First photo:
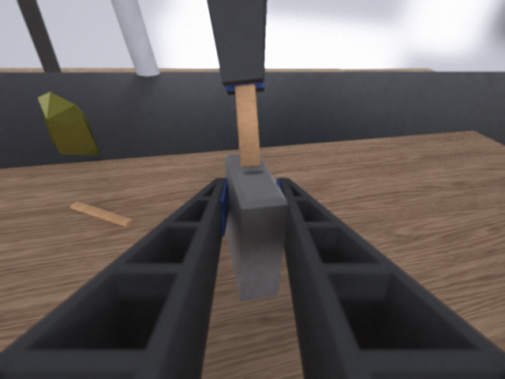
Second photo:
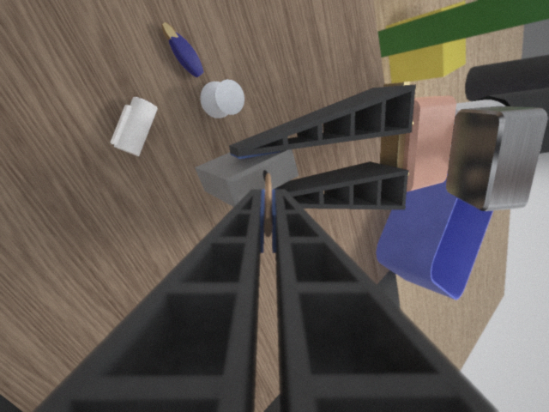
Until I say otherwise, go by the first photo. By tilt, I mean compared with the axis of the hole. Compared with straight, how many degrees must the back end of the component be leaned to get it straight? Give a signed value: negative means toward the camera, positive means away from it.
-32°
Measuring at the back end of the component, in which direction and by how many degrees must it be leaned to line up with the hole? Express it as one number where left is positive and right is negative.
-6°
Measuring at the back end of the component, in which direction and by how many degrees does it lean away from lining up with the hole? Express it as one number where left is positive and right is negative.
+6°
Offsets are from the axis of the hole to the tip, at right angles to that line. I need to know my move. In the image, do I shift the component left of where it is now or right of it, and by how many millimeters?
Right of it, 1 mm
